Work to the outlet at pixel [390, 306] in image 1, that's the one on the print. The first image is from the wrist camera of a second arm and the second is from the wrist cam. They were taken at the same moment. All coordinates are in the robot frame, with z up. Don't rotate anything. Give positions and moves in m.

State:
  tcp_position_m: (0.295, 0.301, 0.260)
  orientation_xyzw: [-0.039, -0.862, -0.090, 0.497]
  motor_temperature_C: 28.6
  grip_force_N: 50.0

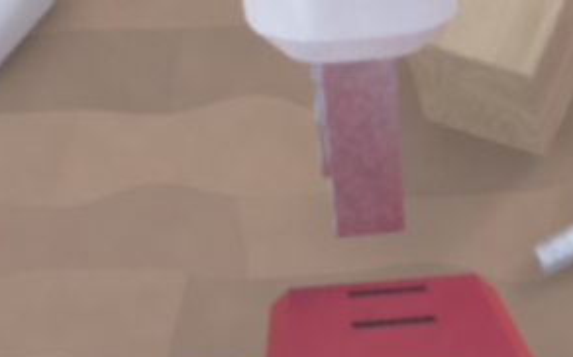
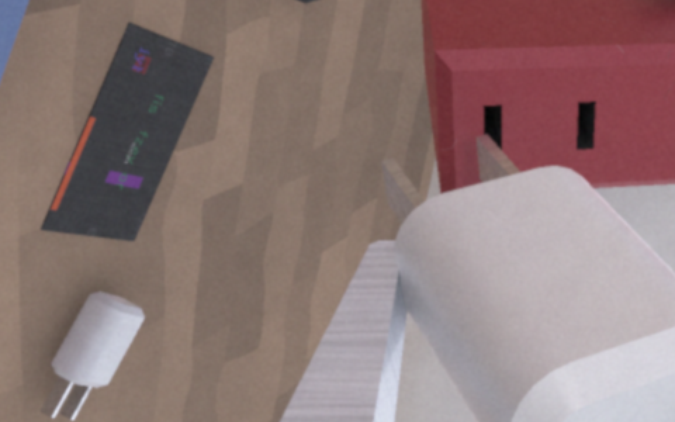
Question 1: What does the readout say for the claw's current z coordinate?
0.260 m
